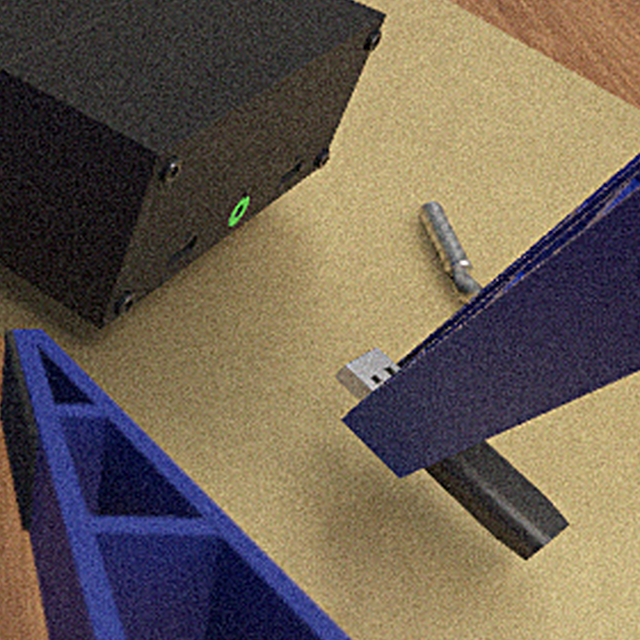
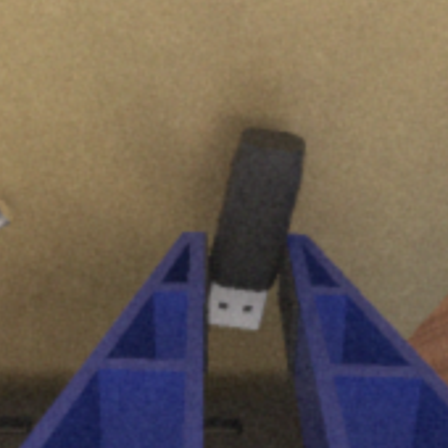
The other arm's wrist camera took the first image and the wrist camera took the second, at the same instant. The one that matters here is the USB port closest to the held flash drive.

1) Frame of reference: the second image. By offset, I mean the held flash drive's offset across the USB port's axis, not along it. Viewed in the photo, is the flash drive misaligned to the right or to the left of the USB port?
Right

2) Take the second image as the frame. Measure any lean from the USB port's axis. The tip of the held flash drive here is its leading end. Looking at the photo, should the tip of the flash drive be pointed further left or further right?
It should be pointed further right.

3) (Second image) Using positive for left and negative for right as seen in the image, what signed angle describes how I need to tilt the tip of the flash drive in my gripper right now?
-7.9°

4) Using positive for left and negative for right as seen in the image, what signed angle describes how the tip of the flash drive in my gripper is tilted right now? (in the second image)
7.9°

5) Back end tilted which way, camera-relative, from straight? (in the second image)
Away from the camera.

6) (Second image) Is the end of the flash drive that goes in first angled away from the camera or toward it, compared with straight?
toward
